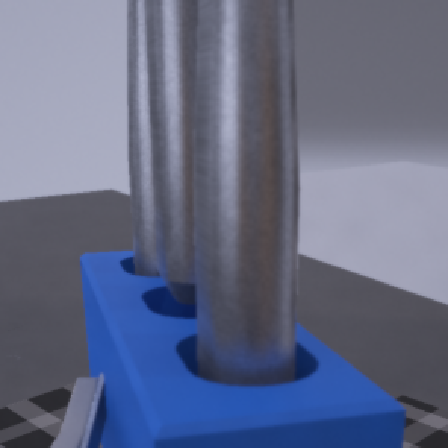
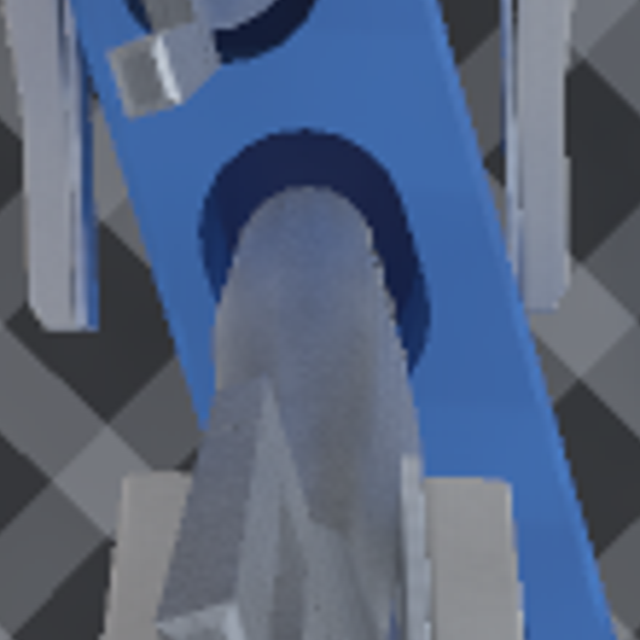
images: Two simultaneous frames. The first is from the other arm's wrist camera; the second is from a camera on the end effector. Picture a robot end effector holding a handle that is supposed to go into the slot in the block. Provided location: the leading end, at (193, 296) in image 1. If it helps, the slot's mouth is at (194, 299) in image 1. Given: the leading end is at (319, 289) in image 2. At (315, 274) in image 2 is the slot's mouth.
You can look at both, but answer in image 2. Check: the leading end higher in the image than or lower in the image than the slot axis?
lower

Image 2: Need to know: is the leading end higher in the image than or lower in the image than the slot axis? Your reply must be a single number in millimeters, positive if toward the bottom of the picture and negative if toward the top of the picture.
+1.2

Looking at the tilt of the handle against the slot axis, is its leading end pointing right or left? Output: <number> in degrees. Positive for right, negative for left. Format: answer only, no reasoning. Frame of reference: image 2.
0

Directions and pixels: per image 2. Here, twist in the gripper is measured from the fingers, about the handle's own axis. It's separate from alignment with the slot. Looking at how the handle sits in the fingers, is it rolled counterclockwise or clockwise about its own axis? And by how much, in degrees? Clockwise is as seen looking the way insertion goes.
counterclockwise, 18 deg
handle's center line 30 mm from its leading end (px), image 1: (187, 89)
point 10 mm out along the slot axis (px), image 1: (193, 234)
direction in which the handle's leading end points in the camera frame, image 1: [0.01, 0.92, 0.39]
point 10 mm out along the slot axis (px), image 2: (314, 289)
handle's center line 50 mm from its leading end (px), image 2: (317, 385)
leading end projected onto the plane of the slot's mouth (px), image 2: (319, 289)
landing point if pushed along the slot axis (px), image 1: (193, 297)
